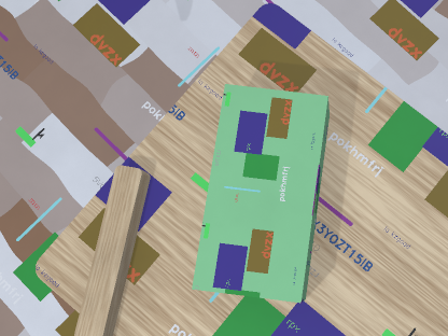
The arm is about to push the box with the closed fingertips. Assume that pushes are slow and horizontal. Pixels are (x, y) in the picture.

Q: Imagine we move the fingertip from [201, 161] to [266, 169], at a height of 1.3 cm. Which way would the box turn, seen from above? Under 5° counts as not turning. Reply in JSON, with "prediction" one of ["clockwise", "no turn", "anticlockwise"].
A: {"prediction": "clockwise"}
